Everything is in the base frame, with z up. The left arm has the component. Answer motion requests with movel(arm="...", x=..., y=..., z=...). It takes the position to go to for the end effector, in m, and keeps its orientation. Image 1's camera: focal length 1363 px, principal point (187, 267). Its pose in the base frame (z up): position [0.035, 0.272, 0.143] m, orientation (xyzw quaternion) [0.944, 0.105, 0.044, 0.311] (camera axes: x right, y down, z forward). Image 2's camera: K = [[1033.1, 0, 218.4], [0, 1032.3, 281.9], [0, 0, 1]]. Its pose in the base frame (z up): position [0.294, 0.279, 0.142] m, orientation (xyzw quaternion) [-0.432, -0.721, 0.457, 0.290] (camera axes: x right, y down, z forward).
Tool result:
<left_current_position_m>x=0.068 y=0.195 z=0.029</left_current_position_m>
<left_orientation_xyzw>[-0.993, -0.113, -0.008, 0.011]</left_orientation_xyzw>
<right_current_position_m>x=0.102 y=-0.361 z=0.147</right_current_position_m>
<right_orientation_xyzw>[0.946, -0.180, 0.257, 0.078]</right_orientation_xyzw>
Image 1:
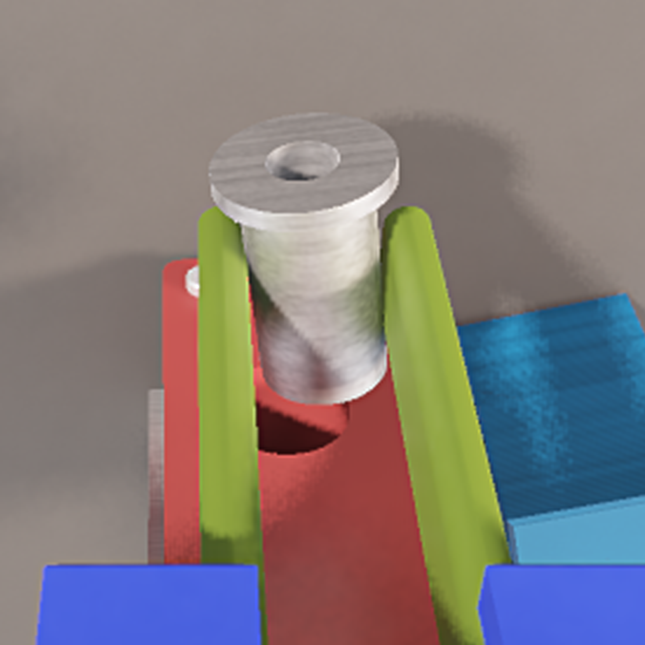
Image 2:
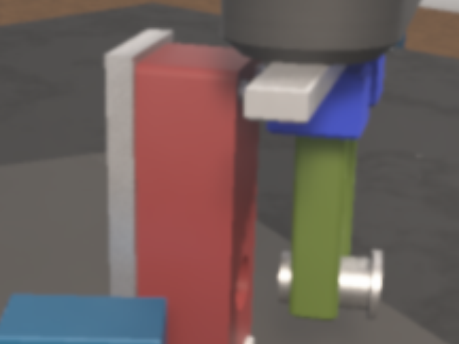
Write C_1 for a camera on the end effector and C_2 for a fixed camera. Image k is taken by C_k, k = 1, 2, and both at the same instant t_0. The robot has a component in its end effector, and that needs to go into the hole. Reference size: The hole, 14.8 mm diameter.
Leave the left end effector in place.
movel(arm="left", x=0.068, y=0.195, z=0.029)
